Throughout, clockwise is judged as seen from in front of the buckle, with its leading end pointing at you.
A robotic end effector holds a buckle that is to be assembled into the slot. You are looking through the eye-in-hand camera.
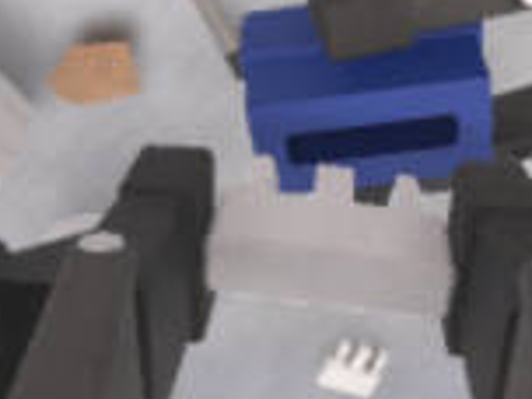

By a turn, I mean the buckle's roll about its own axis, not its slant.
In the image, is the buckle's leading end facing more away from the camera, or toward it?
Away
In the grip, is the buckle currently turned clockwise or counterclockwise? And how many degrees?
5° counterclockwise
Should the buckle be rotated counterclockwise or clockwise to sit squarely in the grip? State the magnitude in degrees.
5° clockwise
